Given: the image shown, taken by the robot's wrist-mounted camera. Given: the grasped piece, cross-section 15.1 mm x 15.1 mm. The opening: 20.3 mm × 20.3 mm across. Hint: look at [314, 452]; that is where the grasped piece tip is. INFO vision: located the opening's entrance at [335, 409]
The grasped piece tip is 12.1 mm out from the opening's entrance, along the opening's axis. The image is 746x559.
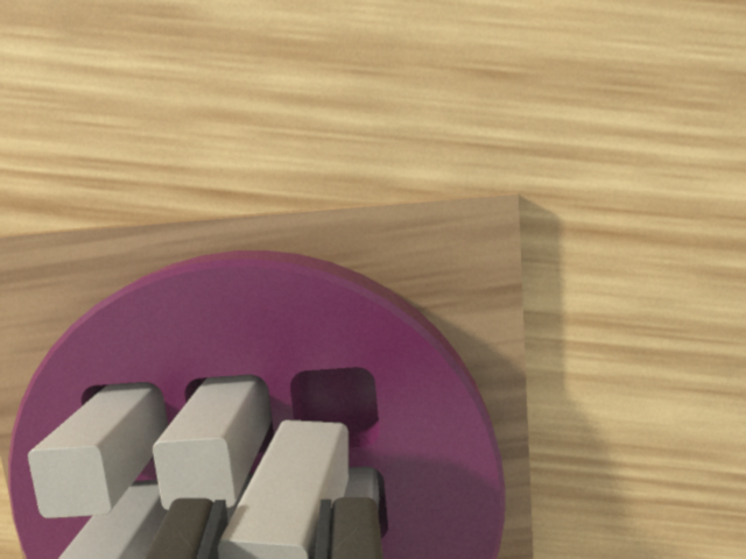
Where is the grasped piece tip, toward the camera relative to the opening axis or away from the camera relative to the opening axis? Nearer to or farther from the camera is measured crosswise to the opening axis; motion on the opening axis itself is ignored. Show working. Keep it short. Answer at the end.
Leading end at [314, 452], opening at [335, 409]
Gap along the axis ≈ 12.1 mm
Pushed straight in, it lands at [320, 429]
Its miss has a component of 22.9 px away from the camera
Scale that way ≈ 3.9 px/mm
Offset = 22.9 / 3.9 = 5.9 mm
So: Away
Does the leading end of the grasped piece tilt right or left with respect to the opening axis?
Right
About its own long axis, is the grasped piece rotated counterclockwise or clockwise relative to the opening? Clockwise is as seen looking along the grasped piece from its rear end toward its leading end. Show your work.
Across its leading end, its midline runs from [281, 450] to [348, 454]
Matched to the opening, that would run from [281, 453] to [347, 451]
So it's rolled about 5° clockwise
So: Clockwise
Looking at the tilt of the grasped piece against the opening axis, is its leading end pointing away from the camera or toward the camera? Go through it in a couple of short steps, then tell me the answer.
If it were straight, the grasped piece would be seen about 27° from end-on
It's seen about 32° from end-on
Its rear end leans 32 - 27 = 5° away from the camera, so its leading end points toward the camera
So: Toward
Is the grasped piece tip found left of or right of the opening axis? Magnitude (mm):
Left, 2.2 mm
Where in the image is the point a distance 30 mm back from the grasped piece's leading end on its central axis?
[281, 537]
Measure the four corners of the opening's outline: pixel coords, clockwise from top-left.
[288, 371], [373, 365], [381, 445], [297, 451]
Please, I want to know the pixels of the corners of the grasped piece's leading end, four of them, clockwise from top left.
[279, 419], [347, 423], [348, 484], [282, 480]
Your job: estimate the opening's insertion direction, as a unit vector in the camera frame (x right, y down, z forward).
[0.04, -0.21, 0.98]
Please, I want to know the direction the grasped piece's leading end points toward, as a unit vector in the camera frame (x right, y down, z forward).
[0.12, -0.27, 0.96]
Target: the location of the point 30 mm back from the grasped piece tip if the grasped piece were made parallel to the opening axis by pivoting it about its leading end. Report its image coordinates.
[294, 529]
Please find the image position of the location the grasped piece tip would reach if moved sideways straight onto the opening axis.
[330, 430]
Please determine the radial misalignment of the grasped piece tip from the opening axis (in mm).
6.3 mm
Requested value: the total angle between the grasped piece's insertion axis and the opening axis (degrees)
6 deg
